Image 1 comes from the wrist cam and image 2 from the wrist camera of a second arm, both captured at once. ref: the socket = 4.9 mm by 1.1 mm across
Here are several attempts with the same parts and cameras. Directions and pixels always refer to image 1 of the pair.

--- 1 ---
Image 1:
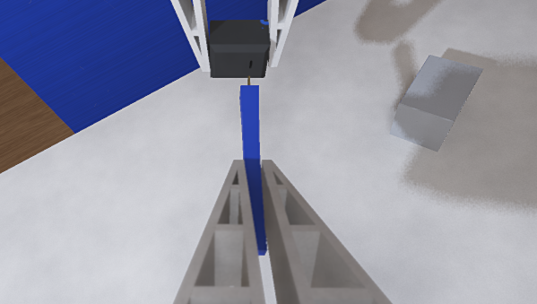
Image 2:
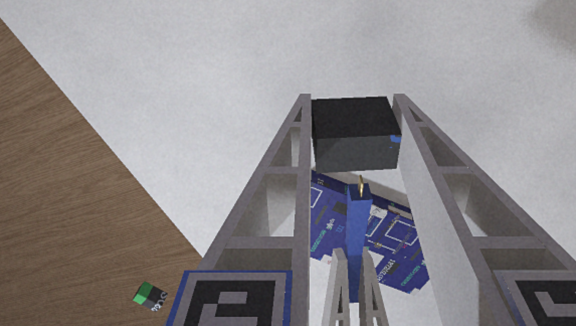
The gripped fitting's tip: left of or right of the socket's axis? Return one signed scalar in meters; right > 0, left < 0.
-0.0012

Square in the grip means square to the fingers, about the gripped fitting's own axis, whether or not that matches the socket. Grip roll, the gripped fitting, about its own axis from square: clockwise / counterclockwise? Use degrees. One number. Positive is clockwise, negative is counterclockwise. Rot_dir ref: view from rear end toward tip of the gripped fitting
0.0

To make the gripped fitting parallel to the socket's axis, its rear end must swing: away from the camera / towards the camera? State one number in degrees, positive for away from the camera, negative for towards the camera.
0.0

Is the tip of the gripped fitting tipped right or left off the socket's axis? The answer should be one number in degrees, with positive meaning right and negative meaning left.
0.0

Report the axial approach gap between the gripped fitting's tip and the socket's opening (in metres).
0.0094 m

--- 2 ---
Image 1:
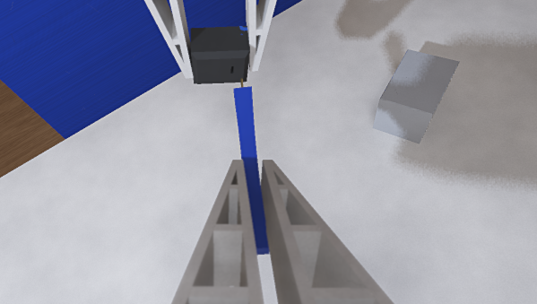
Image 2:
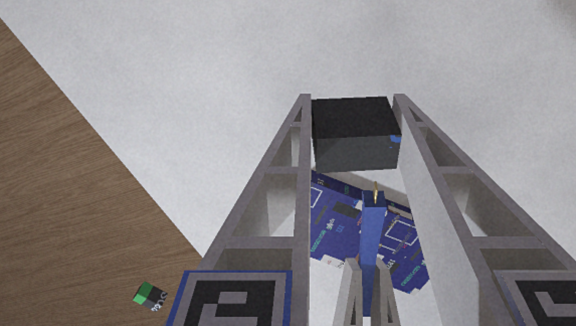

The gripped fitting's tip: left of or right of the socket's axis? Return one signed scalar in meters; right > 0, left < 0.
0.0037

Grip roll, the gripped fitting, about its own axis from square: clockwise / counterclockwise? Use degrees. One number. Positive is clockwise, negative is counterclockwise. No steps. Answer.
-5.9

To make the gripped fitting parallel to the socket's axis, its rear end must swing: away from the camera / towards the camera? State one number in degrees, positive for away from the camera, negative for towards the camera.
2.7

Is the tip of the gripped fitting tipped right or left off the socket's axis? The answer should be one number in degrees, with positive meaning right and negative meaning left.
-0.4

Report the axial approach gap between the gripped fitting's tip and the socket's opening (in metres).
0.0102 m

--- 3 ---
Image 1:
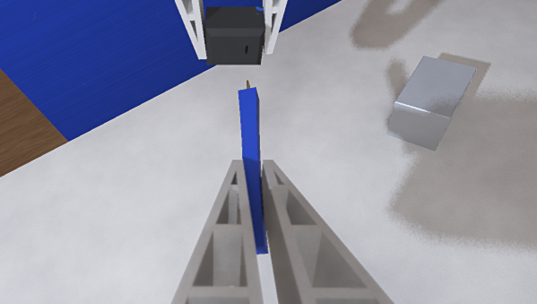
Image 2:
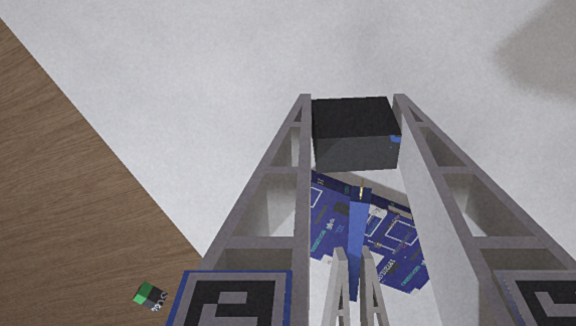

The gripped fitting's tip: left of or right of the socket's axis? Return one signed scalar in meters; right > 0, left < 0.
0.0002

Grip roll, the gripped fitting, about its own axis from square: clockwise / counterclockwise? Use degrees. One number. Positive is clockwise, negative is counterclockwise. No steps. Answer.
-15.7

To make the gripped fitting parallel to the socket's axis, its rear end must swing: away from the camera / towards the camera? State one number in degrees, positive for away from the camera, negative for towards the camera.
0.0

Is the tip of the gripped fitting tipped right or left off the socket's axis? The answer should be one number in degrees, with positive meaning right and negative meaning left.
0.0

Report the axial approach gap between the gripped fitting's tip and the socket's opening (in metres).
0.0164 m

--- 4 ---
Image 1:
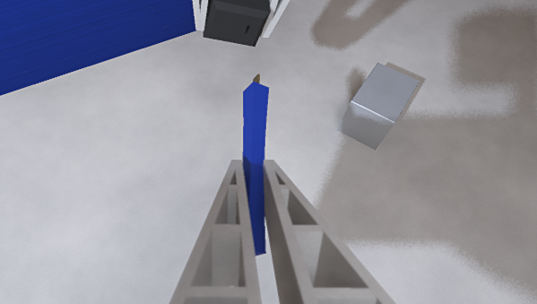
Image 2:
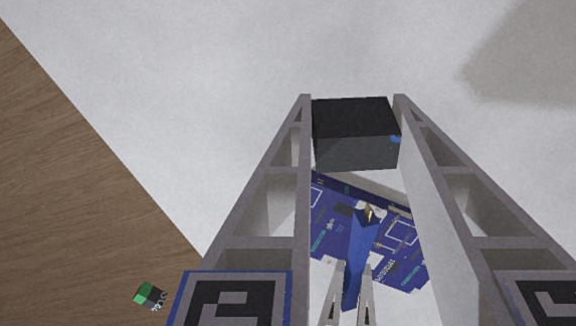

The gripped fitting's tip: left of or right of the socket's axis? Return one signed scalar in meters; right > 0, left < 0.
0.0030

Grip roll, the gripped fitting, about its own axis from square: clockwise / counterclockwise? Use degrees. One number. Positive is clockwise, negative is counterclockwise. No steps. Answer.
27.1

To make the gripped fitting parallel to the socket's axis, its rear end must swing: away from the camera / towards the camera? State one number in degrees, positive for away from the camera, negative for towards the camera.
-1.7

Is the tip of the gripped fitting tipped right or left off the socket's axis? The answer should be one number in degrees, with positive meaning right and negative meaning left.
3.8

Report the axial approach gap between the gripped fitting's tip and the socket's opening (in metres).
0.0258 m

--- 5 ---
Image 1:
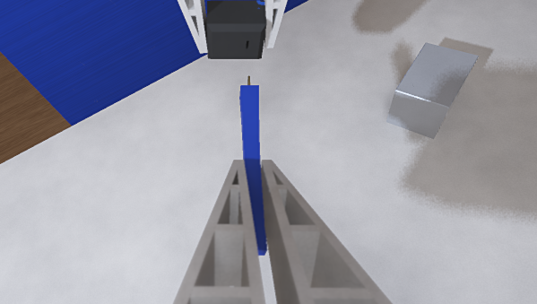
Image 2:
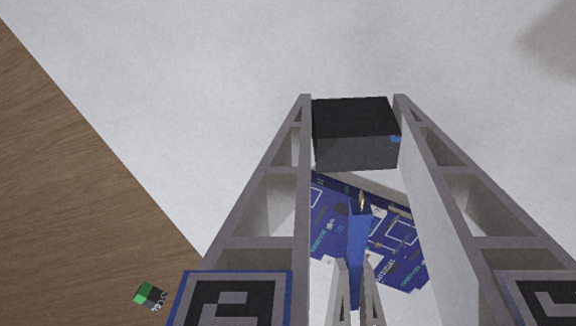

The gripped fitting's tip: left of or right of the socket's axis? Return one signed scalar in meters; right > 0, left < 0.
0.0000

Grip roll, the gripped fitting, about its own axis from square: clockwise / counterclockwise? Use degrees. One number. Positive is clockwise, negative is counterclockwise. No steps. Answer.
0.0

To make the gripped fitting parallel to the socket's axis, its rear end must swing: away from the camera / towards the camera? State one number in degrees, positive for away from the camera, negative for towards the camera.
0.0

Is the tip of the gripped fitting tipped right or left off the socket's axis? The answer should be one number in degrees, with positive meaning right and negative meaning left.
0.0

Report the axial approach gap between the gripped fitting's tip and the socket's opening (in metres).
0.0191 m
